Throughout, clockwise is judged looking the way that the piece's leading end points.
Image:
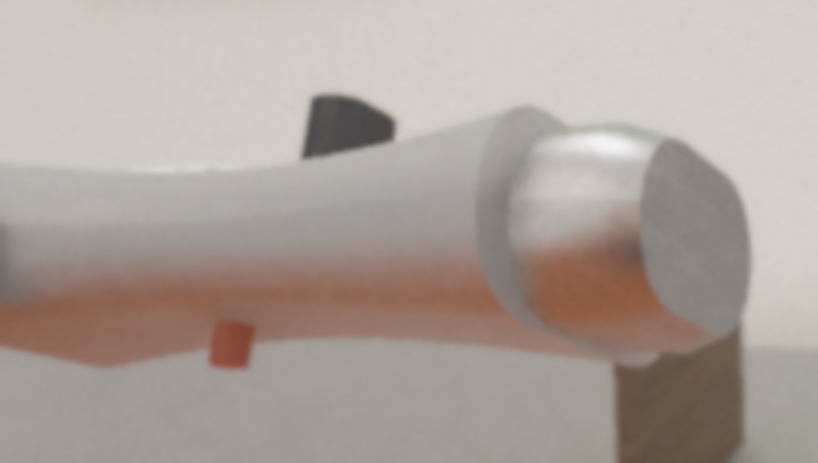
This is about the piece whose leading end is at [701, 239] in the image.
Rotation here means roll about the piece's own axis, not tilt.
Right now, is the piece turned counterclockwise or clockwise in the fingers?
counterclockwise

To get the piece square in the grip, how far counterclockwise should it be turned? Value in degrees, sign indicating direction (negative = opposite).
-22
